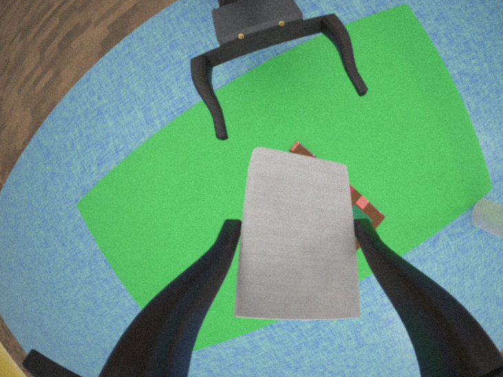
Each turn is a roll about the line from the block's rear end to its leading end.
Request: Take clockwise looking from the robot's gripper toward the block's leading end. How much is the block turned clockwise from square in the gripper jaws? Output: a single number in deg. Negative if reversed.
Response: 16.2

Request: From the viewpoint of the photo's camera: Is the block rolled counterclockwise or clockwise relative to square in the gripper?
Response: Clockwise
